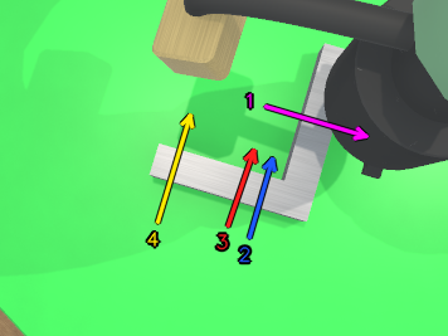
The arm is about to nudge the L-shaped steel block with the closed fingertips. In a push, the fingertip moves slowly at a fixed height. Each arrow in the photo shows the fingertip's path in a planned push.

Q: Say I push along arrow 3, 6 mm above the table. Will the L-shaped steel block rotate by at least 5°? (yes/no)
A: yes
